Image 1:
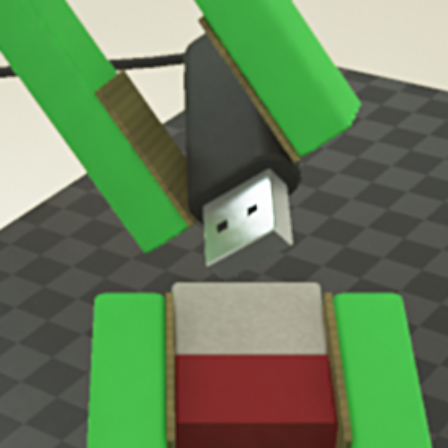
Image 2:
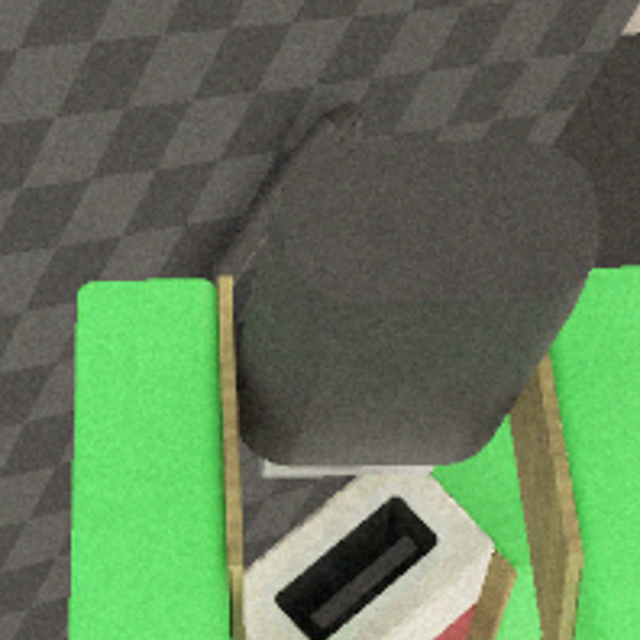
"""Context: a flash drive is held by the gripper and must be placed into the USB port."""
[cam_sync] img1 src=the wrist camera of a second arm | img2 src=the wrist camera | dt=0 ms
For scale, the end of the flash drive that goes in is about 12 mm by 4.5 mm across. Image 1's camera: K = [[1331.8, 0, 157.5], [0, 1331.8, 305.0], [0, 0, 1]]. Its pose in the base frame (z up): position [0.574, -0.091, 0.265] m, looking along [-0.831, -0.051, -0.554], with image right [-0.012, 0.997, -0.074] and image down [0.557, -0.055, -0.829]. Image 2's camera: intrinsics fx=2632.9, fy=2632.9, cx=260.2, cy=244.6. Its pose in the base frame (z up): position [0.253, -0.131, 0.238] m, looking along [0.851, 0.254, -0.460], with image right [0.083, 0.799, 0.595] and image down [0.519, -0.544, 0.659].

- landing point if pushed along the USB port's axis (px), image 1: [255, 335]
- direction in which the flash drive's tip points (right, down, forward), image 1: [0.01, 0.76, -0.65]
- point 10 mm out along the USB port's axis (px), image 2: [363, 527]
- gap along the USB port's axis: 16 mm
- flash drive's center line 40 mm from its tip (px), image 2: [422, 263]
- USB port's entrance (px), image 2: [357, 569]

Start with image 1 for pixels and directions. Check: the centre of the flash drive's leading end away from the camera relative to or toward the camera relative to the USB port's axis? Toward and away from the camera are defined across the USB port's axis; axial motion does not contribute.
away

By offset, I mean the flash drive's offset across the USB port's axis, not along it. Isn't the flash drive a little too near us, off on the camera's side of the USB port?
No
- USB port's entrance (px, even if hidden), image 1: [244, 312]
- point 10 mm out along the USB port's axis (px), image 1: [240, 261]

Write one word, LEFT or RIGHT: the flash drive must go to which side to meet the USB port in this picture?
LEFT

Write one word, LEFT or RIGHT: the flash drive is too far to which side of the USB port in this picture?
RIGHT
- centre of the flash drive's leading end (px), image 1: [249, 255]

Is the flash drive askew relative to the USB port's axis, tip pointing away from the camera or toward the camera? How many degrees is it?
away, 7 degrees

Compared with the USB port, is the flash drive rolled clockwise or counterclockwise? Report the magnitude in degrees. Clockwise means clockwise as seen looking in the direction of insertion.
clockwise, 39 degrees
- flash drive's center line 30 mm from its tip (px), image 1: [238, 113]
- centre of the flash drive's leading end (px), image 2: [344, 444]

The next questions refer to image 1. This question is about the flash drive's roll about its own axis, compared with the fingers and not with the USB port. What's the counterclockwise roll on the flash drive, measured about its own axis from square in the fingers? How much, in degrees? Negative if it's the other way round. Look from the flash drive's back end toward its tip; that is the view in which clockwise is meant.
0
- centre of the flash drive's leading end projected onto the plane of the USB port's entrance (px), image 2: [336, 517]

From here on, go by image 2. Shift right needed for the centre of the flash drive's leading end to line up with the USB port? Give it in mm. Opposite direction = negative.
2

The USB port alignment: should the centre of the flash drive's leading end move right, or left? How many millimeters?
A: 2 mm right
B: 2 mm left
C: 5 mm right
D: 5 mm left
A
